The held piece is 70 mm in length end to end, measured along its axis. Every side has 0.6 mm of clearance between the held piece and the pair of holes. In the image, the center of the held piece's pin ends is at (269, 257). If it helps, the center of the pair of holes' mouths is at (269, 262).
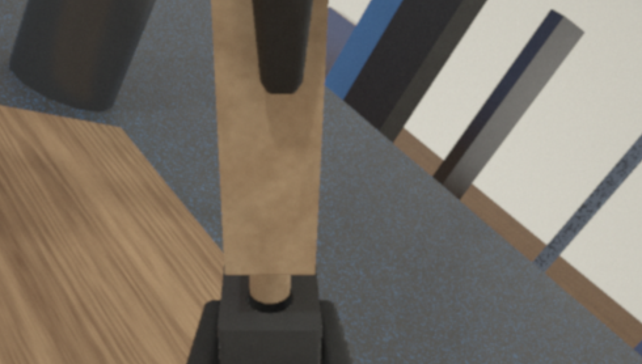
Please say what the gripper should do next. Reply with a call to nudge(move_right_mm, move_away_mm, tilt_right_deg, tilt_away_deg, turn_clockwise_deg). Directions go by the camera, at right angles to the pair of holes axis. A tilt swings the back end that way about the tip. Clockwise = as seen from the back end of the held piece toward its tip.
nudge(0.0, 0.0, 0, 0, 0)
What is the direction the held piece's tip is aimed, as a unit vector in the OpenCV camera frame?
[0.00, 0.82, 0.58]
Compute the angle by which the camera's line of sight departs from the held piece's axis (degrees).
55.2
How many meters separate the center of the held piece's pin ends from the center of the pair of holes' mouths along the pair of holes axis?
0.0015 m
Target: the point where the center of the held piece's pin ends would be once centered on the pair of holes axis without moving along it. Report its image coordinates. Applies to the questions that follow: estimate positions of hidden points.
(269, 257)
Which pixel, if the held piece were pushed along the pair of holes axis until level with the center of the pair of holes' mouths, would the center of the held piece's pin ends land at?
(269, 262)
